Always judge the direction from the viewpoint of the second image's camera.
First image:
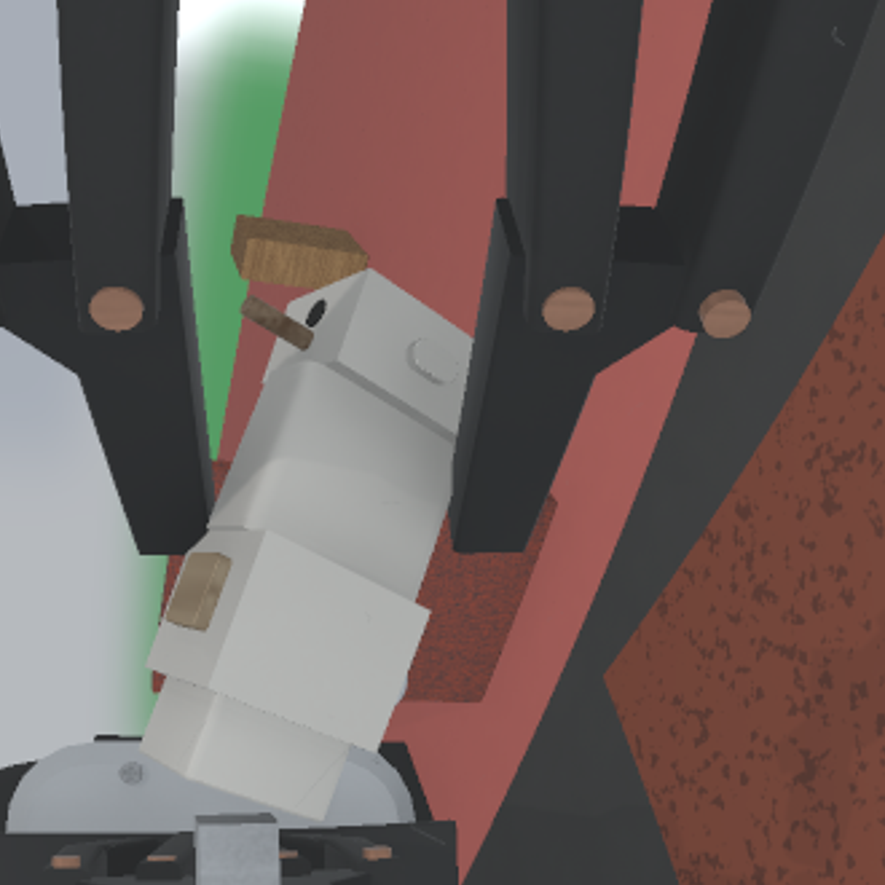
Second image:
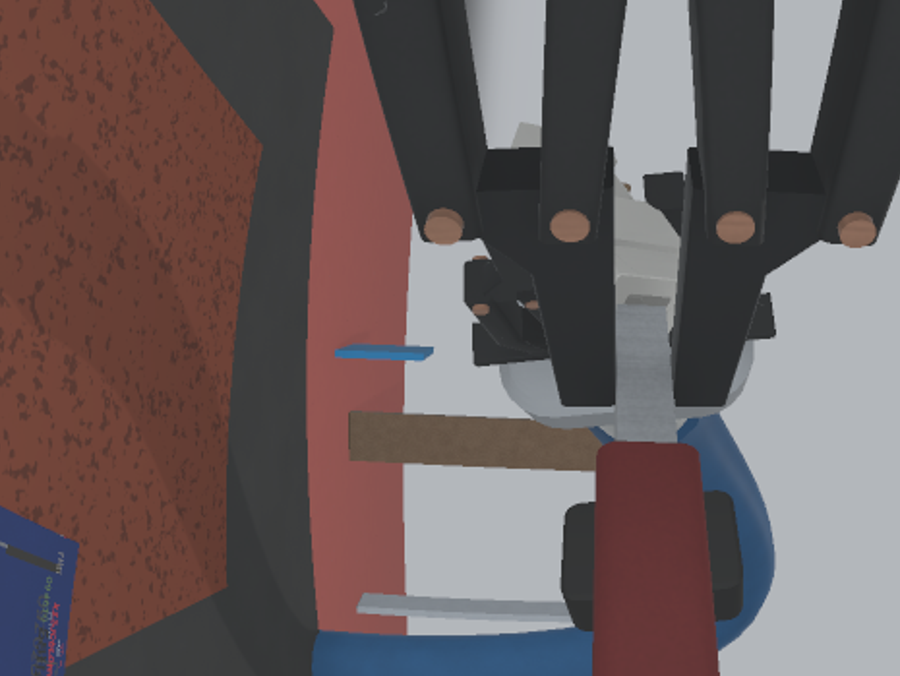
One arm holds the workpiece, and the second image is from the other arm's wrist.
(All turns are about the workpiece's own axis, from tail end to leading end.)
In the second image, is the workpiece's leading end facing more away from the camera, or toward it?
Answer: toward
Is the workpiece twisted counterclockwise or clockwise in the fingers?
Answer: clockwise
